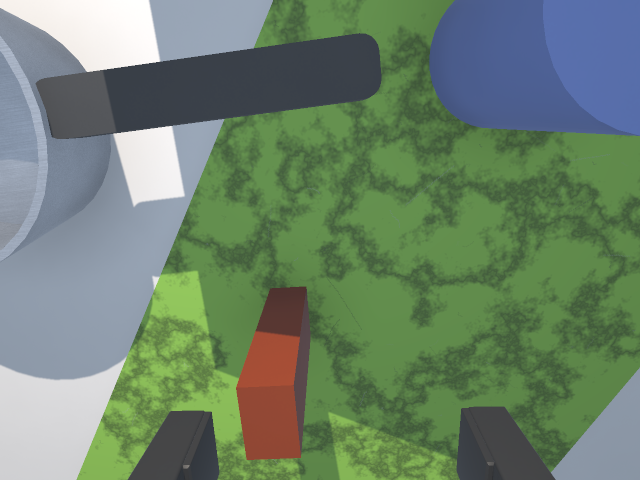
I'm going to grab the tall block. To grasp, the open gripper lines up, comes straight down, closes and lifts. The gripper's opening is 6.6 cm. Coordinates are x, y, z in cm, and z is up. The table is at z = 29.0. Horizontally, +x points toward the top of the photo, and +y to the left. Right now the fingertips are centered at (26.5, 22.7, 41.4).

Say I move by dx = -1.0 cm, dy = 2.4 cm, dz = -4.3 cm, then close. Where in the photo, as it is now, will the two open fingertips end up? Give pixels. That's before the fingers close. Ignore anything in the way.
(184, 377) and (356, 374)

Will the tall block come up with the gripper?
Yes

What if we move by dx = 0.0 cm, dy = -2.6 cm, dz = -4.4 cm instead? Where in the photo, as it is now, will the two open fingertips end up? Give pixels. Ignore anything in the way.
(316, 354) and (493, 351)

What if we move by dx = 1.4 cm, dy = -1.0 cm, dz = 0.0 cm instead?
(250, 398) and (503, 394)
